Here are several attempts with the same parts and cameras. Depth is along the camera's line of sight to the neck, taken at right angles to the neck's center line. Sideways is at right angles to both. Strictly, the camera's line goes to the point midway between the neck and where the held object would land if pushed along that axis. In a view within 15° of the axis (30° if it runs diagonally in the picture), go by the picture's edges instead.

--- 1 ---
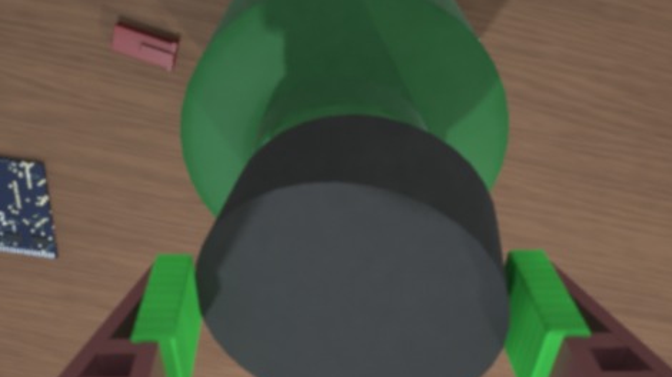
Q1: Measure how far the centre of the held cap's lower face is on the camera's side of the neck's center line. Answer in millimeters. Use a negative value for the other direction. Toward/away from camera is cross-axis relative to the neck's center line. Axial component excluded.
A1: 8.3
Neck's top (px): (341, 188)
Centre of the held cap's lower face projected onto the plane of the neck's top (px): (354, 162)
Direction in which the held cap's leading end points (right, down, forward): [0.20, -0.56, 0.80]

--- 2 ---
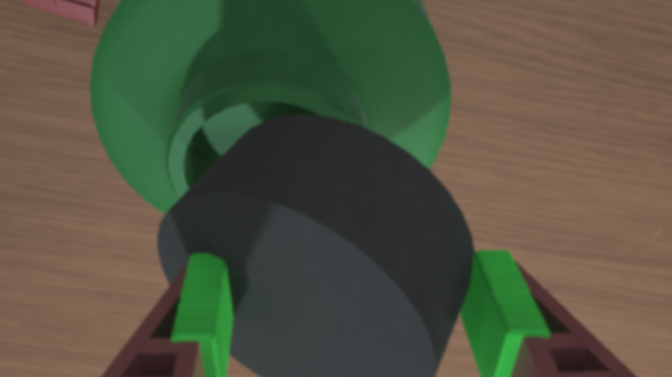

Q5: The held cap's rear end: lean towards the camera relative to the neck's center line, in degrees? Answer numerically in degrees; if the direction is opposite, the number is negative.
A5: -1

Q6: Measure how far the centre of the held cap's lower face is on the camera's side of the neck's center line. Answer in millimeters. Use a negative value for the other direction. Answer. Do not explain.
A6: 3.7
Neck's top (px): (269, 174)
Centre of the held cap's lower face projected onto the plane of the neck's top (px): (333, 162)
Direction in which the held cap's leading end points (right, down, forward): [0.47, -0.61, 0.64]

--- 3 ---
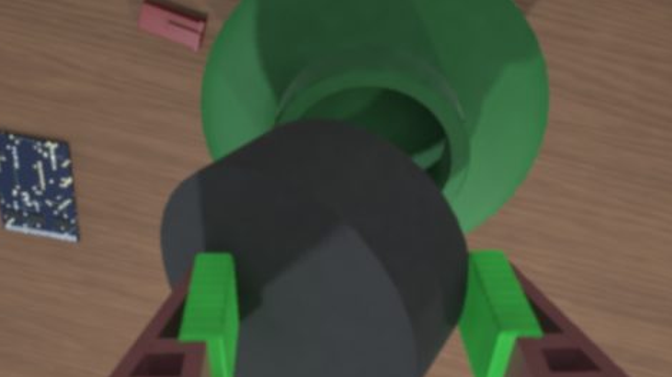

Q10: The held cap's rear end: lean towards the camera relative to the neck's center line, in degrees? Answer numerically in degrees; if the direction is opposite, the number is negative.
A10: 3

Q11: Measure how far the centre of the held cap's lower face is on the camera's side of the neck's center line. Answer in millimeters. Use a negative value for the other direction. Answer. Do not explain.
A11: -3.1
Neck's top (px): (366, 164)
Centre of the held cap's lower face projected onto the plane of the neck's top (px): (346, 173)
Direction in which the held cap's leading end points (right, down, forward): [0.57, -0.43, 0.70]

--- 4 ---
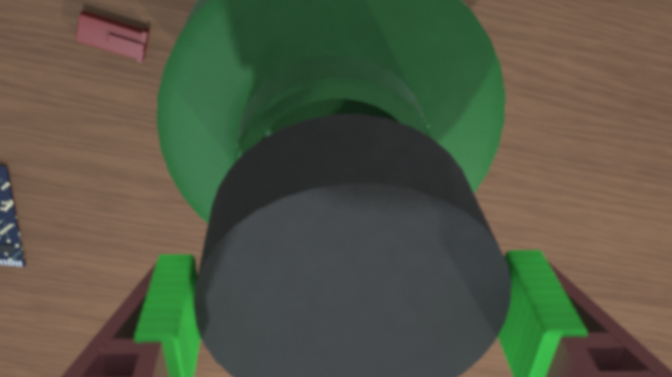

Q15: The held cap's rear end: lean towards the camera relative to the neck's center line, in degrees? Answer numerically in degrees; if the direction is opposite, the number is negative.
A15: 0

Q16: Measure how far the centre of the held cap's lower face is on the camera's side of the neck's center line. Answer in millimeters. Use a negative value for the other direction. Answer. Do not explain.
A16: 0.0
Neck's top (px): (334, 175)
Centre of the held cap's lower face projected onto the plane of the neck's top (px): (334, 175)
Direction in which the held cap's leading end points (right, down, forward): [-0.01, -0.57, 0.82]

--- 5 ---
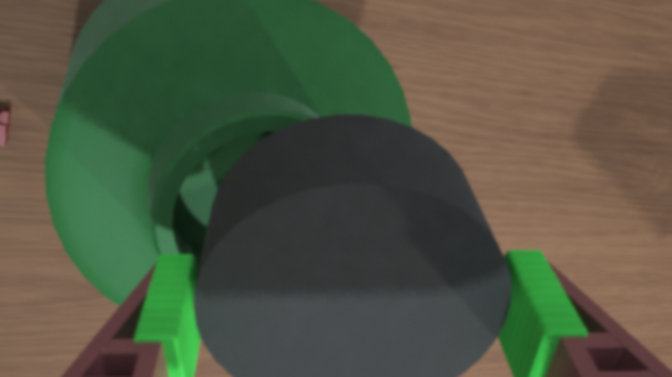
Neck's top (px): (265, 218)
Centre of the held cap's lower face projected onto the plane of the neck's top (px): (322, 208)
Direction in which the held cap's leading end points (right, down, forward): [-0.01, -0.57, 0.82]

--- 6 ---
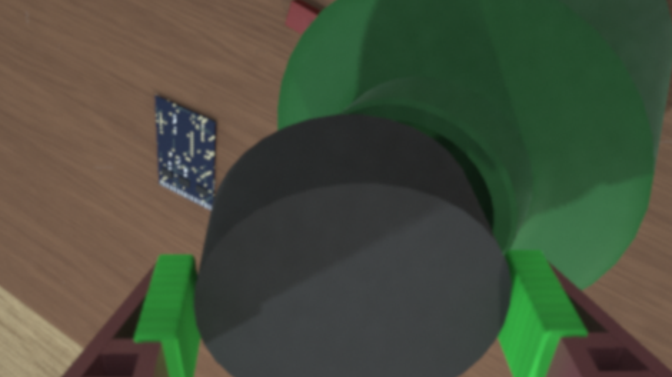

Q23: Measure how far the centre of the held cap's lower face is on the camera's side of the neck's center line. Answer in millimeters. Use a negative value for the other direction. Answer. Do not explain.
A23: -3.5
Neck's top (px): (401, 204)
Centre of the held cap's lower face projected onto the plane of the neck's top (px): (374, 196)
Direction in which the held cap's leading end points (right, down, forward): [-0.01, -0.57, 0.82]
